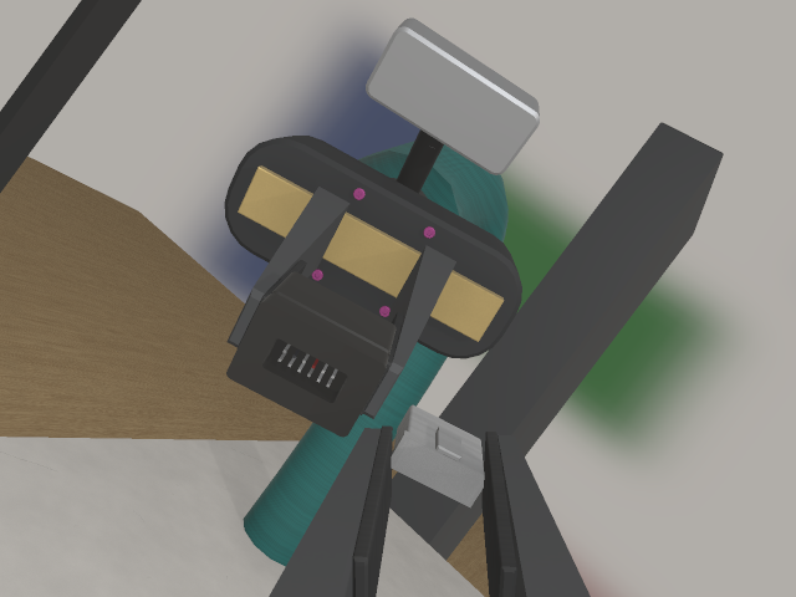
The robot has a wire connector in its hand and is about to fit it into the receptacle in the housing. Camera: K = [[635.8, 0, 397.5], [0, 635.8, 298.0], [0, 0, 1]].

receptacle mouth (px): (304, 371)
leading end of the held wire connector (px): (439, 434)
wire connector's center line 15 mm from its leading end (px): (437, 469)
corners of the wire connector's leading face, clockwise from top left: (411, 403), (482, 439), (466, 465), (396, 429)
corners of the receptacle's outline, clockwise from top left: (275, 337), (349, 376), (333, 404), (260, 366)
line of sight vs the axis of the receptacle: 26.3°
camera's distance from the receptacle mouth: 14.7 cm
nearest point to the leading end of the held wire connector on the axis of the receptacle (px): (302, 375)
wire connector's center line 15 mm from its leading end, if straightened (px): (437, 470)
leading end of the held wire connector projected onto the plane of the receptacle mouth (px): (439, 430)
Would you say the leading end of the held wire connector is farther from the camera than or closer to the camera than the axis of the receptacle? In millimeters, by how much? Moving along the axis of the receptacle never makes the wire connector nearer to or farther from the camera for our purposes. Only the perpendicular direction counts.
farther, 5.0 mm
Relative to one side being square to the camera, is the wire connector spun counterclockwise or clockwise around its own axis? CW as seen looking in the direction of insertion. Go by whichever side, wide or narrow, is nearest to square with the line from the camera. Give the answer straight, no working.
clockwise
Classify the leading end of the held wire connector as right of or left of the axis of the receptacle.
right
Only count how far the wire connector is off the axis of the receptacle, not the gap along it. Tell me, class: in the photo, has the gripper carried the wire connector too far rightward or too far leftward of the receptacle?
It has carried it too far rightward.
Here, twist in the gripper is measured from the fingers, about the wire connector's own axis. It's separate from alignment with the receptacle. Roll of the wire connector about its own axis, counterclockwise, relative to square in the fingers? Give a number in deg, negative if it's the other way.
-26.4
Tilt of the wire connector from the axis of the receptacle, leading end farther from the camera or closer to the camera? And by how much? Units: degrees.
farther, 0.4°
